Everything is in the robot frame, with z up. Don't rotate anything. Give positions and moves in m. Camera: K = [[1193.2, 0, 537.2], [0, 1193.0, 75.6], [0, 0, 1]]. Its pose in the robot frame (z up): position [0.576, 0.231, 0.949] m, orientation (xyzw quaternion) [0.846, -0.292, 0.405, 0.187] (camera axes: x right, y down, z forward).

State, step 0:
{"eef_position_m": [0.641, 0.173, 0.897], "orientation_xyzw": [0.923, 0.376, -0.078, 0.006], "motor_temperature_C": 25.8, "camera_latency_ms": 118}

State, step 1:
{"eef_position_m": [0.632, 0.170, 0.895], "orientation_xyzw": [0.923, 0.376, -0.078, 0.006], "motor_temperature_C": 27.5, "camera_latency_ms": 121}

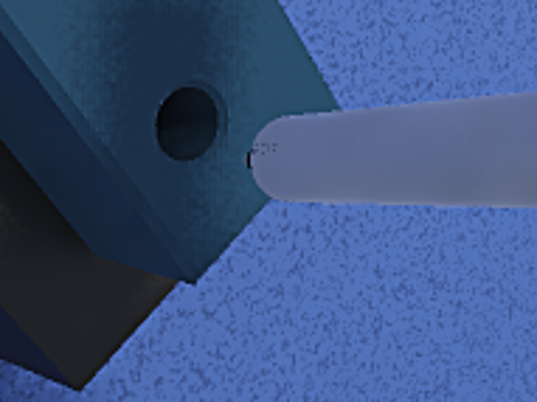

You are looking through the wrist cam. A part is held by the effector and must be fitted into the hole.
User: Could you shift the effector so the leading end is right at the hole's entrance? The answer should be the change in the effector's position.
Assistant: [0.007, -0.003, -0.021]
